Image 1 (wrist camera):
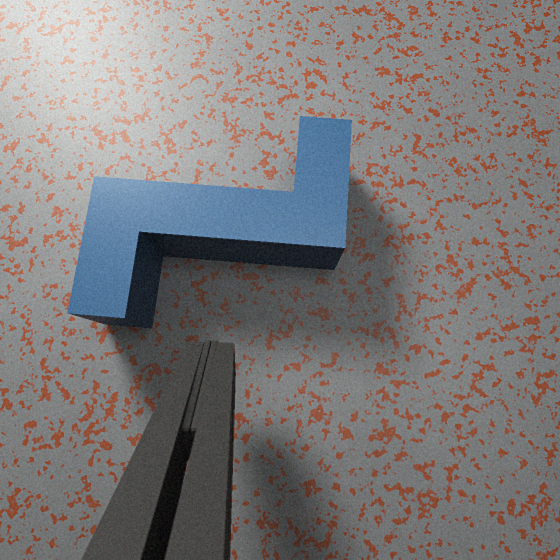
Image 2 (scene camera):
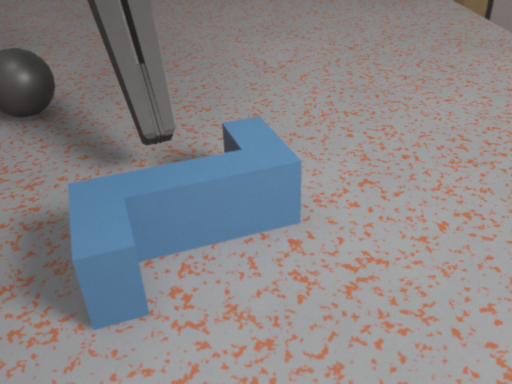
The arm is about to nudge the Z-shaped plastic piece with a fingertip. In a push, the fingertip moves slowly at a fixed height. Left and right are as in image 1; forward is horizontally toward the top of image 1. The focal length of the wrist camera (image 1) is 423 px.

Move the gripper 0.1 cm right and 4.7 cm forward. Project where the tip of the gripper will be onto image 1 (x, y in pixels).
(220, 208)

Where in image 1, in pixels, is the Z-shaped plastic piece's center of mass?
(223, 226)

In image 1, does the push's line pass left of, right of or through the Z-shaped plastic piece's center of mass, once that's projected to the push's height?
Through it

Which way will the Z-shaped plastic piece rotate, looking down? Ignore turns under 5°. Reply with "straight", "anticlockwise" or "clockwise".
straight

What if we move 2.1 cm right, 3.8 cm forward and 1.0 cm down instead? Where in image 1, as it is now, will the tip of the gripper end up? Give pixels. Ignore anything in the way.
(282, 245)

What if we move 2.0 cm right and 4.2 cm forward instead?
(277, 223)

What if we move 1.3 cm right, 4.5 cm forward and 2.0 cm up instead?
(253, 188)
